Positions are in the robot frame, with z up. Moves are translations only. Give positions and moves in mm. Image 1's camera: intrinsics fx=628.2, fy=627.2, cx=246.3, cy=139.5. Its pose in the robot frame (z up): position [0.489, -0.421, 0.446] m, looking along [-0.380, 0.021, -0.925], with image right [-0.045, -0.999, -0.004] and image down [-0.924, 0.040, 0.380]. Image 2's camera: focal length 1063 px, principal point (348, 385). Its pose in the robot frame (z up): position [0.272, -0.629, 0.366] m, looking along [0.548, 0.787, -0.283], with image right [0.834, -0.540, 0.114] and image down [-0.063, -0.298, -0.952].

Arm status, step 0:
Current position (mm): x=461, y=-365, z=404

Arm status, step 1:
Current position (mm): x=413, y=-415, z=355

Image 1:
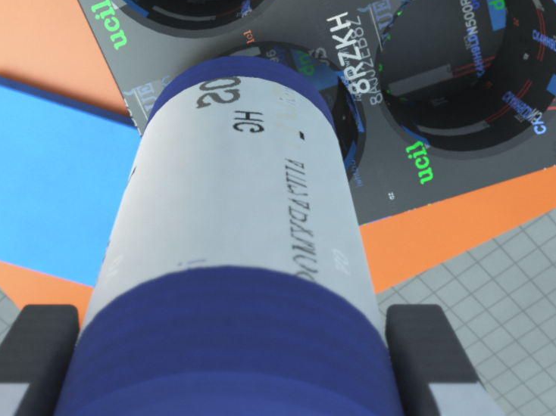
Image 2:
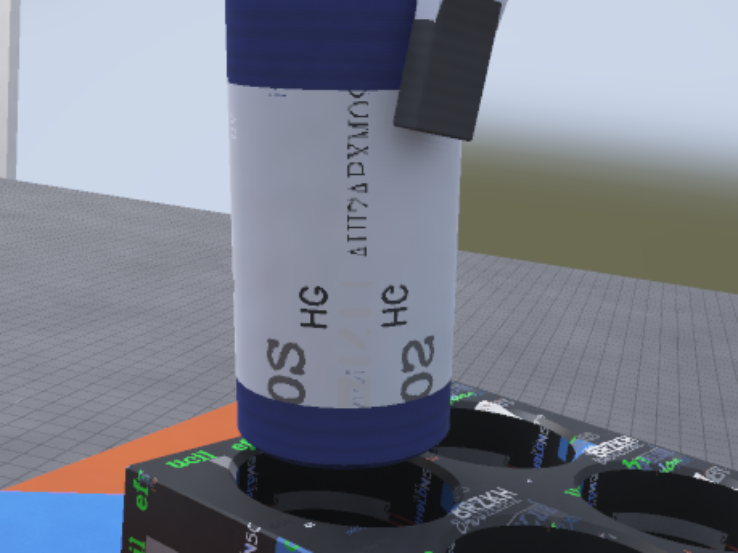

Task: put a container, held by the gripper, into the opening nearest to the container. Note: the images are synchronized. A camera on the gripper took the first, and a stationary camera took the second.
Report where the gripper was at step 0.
x=461, y=-365, z=404

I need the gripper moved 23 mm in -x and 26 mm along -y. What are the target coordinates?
x=390, y=-441, z=355

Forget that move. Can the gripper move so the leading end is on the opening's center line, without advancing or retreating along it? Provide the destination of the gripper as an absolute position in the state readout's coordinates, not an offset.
x=410, y=-423, z=355
